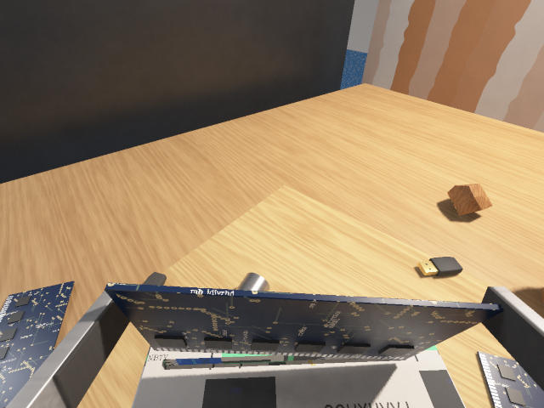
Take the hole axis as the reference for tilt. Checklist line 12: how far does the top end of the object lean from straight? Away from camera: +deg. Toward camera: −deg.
-7°

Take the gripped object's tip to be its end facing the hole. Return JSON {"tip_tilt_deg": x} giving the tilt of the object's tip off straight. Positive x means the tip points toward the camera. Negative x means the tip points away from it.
{"tip_tilt_deg": -7}

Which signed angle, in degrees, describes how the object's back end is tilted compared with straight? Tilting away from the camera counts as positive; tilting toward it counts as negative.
-7°

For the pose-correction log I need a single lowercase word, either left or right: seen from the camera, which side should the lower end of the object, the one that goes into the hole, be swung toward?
right

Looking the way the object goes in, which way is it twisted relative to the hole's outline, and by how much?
Clockwise, 2°

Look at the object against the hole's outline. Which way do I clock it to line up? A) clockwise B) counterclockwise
B

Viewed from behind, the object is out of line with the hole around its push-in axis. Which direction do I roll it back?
Counterclockwise
